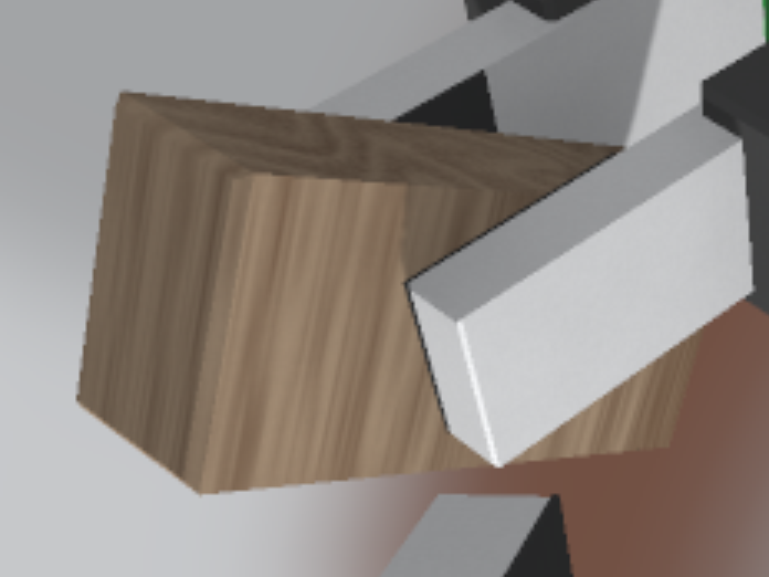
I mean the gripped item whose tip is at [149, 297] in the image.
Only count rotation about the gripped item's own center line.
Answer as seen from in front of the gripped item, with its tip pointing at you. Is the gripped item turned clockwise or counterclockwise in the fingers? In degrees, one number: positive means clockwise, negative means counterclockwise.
-3

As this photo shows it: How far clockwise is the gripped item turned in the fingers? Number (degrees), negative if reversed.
-3

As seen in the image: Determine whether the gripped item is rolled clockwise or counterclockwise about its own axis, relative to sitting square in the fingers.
Counterclockwise
